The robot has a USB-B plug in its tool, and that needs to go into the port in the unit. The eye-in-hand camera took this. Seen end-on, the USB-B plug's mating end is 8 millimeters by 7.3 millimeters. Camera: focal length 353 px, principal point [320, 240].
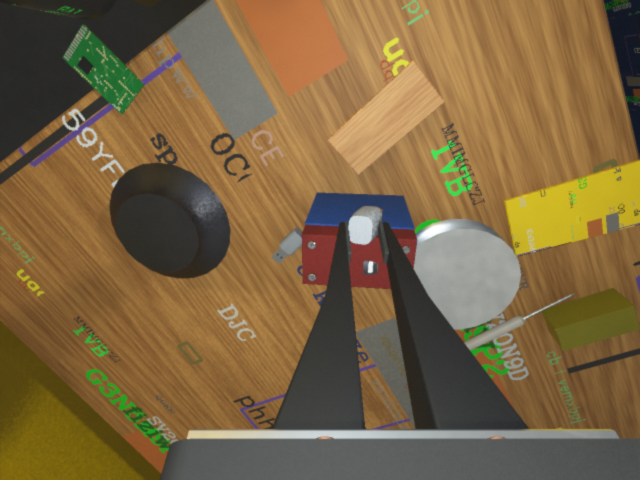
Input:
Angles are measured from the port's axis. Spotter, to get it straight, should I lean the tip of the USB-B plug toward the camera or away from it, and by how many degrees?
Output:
Toward the camera, 9.6°
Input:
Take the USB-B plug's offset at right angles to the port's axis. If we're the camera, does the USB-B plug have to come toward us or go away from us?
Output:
away from us
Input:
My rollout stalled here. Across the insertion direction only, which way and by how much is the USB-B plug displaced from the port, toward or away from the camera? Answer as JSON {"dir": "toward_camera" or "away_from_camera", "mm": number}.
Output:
{"dir": "toward_camera", "mm": 34.0}
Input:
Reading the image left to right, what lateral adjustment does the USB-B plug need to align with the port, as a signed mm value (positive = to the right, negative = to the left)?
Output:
-3.8 mm
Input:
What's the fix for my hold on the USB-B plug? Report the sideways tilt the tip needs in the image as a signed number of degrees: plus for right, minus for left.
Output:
-12.6°
